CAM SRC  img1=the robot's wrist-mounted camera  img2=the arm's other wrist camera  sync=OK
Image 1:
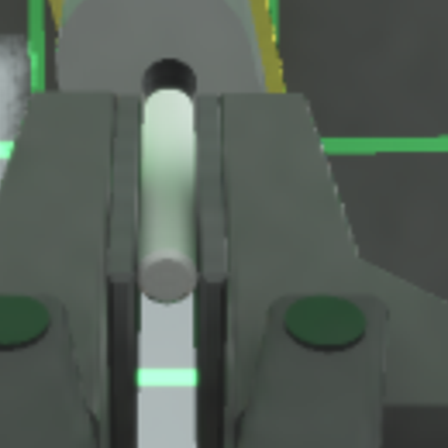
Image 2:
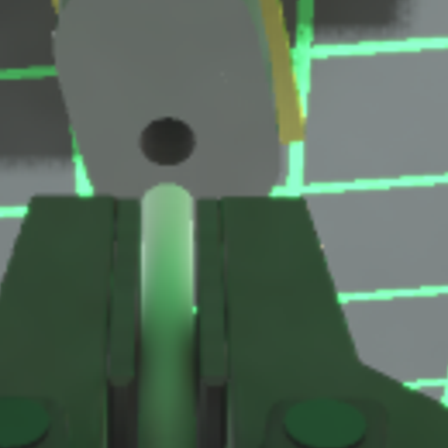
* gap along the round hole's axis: 7.5 mm
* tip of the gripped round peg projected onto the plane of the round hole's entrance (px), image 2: [167, 153]
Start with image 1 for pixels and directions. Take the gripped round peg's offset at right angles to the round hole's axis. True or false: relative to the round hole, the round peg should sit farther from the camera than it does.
True
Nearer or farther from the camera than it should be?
nearer
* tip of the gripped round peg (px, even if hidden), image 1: [168, 109]
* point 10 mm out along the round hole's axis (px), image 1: [168, 136]
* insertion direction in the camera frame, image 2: [0.00, -0.52, 0.85]
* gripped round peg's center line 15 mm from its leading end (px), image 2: [167, 320]
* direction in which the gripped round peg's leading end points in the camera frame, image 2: [-0.01, -0.60, 0.80]
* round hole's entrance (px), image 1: [169, 83]
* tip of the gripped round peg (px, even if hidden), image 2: [167, 199]
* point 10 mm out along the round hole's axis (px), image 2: [167, 204]
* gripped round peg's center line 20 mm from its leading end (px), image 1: [167, 209]
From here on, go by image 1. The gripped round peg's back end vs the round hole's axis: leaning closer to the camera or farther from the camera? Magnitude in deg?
5 deg closer
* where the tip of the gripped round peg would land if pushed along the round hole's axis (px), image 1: [169, 71]
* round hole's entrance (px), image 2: [167, 142]
